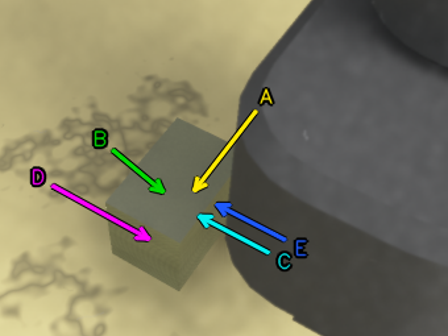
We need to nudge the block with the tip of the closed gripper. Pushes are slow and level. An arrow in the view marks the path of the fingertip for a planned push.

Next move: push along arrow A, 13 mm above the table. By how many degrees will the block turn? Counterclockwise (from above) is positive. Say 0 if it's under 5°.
0
